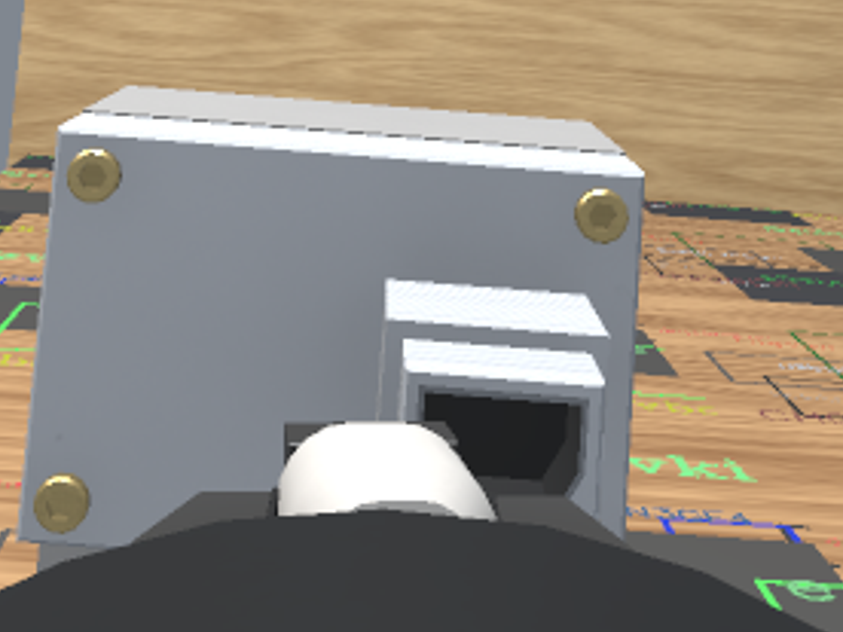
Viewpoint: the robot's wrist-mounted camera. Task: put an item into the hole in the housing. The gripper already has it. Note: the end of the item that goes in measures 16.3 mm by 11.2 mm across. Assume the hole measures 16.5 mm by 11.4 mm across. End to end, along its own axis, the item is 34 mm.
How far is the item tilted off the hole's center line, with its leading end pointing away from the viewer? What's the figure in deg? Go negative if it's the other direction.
6
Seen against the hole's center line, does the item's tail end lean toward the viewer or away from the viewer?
Toward
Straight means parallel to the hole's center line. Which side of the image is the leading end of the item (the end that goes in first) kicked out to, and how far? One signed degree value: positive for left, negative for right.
6°
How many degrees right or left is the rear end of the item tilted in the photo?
6° right.
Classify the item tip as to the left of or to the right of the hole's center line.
Left
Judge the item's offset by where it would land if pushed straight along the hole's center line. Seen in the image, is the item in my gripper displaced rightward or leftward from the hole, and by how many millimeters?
Leftward, 14 mm
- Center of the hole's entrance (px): (499,455)
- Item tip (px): (363,480)
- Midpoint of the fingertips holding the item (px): (383,515)
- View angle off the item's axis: 12 degrees
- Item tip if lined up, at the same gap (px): (503,469)
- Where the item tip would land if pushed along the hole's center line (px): (364,466)
